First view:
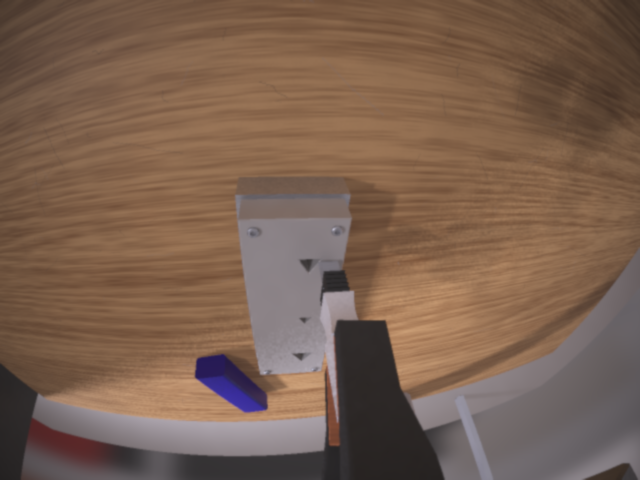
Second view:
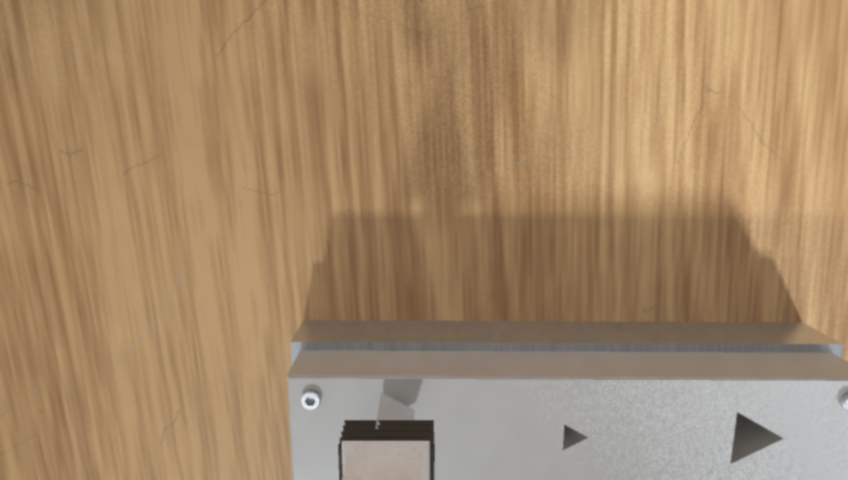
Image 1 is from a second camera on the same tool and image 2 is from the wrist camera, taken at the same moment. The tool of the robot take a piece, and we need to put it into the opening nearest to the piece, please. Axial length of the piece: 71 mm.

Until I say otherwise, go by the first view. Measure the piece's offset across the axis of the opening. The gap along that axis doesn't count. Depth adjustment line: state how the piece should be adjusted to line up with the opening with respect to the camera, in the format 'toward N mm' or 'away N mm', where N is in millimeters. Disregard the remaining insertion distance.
toward 1.6 mm
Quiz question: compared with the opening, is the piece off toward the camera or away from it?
Away from it
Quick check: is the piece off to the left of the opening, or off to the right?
It's off to the right.
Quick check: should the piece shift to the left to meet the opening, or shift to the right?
It should shift to the left.
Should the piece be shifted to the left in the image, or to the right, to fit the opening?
It should be shifted to the left.
